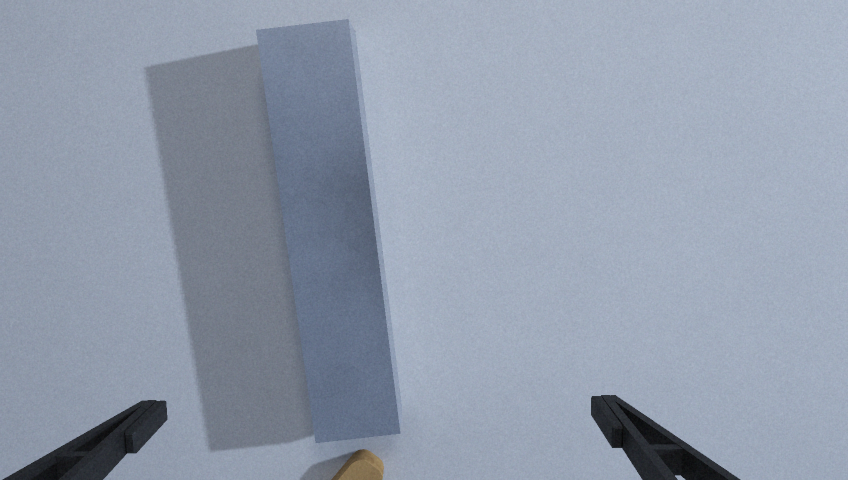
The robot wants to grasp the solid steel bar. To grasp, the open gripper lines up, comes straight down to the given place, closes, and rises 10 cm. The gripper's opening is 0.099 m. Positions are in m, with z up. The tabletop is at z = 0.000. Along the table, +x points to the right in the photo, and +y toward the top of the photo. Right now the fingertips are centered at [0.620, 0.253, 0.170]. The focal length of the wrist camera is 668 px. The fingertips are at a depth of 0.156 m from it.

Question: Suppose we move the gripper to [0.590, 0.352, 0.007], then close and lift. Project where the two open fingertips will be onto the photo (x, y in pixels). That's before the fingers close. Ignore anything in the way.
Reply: [223, 61] and [441, 59]

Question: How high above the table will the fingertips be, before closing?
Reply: 0.007 m

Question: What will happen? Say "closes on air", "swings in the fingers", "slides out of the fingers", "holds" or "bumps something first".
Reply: swings in the fingers
